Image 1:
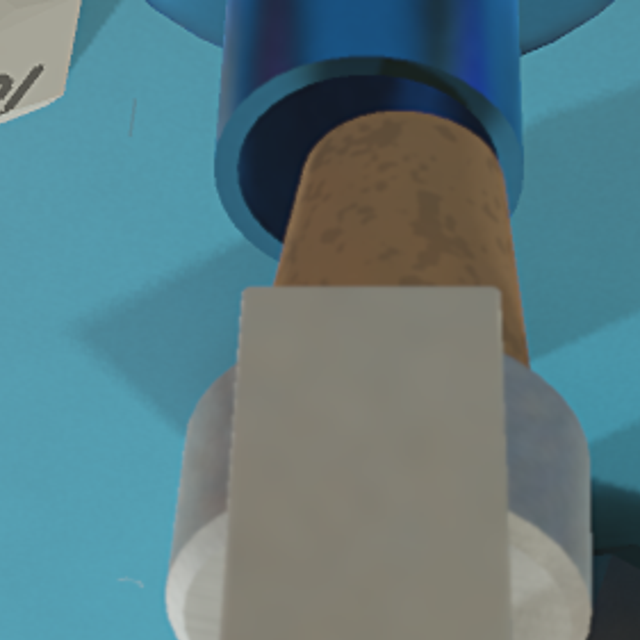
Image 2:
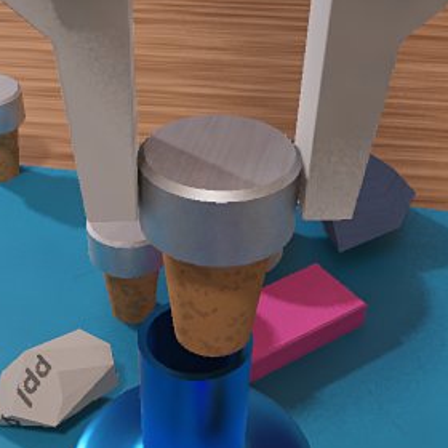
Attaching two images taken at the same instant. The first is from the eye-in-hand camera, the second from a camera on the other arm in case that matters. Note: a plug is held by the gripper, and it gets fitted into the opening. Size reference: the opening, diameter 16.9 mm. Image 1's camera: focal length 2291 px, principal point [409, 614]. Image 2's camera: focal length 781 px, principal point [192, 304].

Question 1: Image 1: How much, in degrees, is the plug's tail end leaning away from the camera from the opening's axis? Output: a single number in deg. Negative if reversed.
0

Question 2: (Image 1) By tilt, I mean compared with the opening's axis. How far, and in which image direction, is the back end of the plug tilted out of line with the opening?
2° to the left

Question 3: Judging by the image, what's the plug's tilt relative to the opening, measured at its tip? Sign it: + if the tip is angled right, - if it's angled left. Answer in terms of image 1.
2°

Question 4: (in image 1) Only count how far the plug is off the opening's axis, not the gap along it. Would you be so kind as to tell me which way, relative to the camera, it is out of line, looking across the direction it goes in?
Toward the camera

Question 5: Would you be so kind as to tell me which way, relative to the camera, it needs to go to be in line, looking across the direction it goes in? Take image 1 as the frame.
Away from the camera
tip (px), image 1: [403, 188]
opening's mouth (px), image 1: [368, 176]
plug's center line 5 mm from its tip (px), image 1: [400, 246]
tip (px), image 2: [212, 329]
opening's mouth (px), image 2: [195, 337]
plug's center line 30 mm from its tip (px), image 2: [218, 172]
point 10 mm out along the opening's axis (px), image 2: [196, 293]
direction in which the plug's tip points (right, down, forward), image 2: [-0.01, 0.76, 0.65]
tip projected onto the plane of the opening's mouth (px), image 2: [212, 346]
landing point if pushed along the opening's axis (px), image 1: [403, 144]
